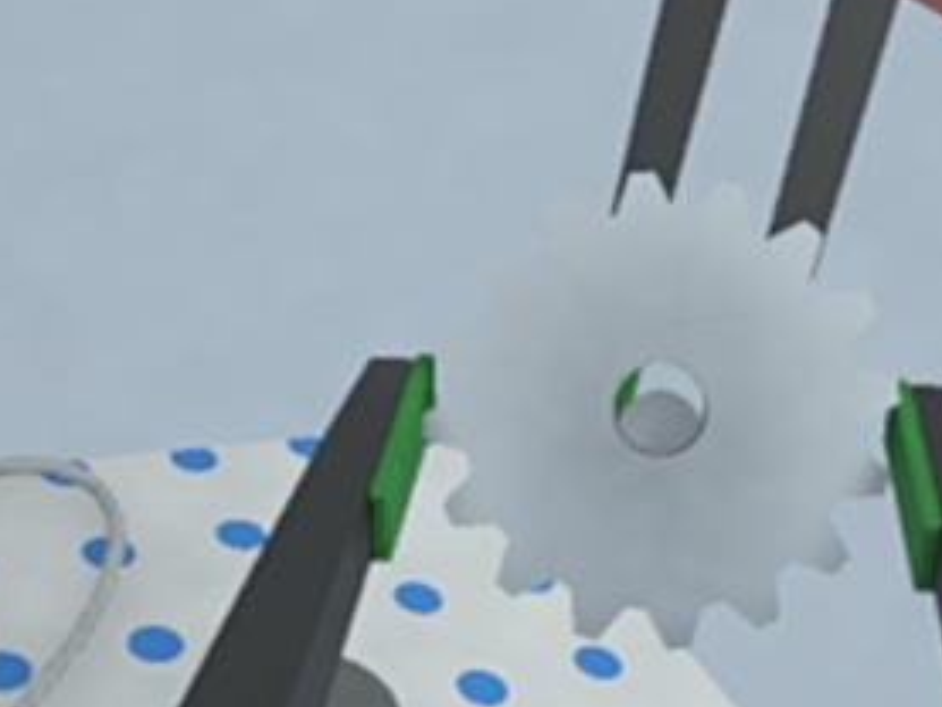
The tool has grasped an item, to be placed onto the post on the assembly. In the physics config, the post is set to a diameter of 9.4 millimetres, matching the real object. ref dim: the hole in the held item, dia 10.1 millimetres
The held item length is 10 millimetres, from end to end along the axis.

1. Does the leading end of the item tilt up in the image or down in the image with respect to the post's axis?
up
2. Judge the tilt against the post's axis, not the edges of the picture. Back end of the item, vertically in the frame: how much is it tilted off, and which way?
3°, down
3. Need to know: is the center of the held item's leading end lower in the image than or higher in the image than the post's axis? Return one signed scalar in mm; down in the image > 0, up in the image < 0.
-2.6
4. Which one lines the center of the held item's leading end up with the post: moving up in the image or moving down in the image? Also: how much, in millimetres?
down, 2.6 mm
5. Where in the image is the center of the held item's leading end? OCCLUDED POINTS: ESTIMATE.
(660, 407)
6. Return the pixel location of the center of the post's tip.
(659, 431)
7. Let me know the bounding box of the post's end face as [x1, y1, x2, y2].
[618, 390, 701, 473]
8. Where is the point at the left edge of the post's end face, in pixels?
(618, 431)
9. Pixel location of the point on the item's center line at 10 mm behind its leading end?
(659, 409)
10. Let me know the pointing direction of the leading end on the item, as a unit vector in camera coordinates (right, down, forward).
[0.02, 0.07, 1.00]
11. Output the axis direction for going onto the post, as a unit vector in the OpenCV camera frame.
[0.02, 0.13, 0.99]
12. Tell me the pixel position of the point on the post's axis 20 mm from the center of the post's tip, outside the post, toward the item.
(660, 425)
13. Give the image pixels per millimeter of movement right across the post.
8.9
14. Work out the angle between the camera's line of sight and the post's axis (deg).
2°
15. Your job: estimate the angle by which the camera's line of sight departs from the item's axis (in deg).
1°
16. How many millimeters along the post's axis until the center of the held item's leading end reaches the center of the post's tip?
Can't tell exactly when looking along the axis: probably 0 to 11 mm. A side view would help.
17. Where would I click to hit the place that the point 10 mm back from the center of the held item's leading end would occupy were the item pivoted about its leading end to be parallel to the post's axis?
(660, 403)
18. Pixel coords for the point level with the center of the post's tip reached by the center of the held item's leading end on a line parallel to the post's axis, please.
(660, 408)
